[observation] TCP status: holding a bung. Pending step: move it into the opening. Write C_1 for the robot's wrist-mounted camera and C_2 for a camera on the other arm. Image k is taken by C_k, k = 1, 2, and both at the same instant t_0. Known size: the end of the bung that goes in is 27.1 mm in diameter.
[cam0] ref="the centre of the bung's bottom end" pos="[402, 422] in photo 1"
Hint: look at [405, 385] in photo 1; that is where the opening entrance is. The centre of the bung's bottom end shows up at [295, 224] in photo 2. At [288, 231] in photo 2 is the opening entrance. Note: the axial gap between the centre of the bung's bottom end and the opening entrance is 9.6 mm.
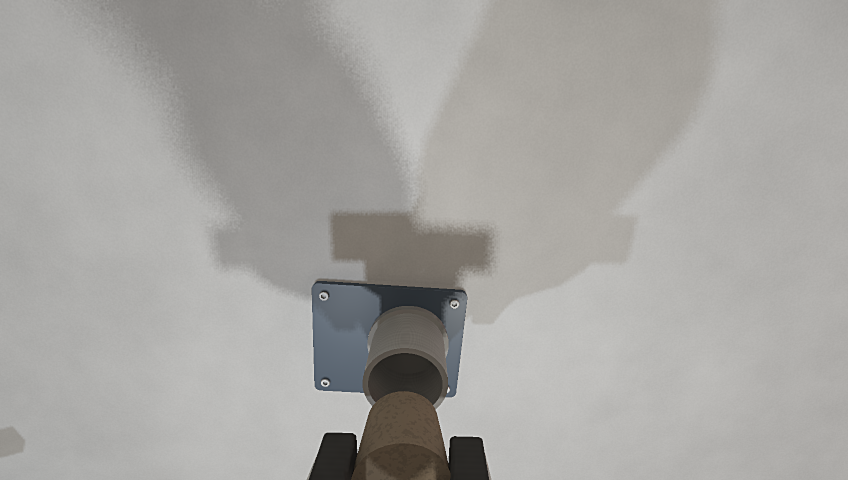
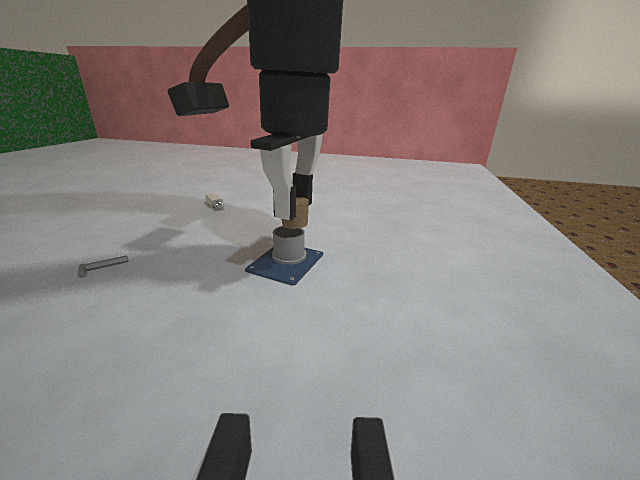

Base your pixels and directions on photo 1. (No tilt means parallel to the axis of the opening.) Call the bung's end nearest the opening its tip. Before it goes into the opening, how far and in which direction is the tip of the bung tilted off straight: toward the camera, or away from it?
4° away from the camera
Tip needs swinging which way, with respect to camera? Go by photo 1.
Toward the camera.
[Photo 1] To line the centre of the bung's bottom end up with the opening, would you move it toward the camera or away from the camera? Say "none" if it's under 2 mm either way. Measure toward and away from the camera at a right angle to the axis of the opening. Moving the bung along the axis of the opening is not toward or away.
Toward
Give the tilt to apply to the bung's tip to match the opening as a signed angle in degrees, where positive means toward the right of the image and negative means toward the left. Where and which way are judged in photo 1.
+2°
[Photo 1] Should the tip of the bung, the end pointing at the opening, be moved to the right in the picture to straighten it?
Yes
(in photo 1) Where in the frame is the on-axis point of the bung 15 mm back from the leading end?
[402, 458]
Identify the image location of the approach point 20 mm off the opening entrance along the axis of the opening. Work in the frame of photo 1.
[402, 429]
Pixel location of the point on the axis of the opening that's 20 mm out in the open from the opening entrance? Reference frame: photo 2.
[288, 213]
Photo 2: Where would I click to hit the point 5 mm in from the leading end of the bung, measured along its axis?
[294, 219]
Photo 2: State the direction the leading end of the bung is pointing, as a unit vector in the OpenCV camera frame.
[0.02, 0.92, 0.39]
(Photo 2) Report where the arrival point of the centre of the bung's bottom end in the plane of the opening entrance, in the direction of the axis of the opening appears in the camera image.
[295, 233]
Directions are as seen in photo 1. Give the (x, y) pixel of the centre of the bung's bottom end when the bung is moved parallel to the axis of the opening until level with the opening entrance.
[404, 401]
